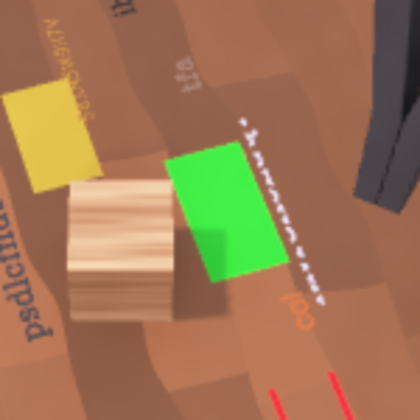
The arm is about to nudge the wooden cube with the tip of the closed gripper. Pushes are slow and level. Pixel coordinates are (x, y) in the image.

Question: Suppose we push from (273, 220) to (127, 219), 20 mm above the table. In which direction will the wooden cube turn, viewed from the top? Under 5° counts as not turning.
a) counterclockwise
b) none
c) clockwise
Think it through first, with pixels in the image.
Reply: In the image, it goes mostly left.
The center of mass is at (121, 251).
The push's line passes above the center of mass.
Pushing left, above the center of mass, turns it counterclockwise.
Answer: a
